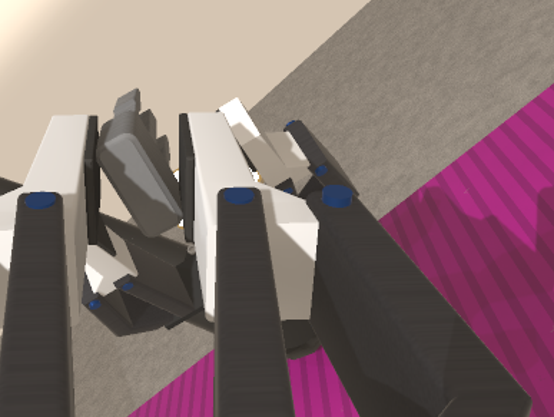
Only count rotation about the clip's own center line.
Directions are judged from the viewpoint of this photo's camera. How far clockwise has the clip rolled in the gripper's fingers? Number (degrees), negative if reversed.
-29

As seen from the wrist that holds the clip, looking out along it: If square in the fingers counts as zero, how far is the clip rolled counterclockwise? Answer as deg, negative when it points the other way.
+29

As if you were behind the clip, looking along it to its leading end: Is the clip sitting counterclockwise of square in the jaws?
Yes

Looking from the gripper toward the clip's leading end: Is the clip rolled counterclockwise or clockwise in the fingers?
Counterclockwise
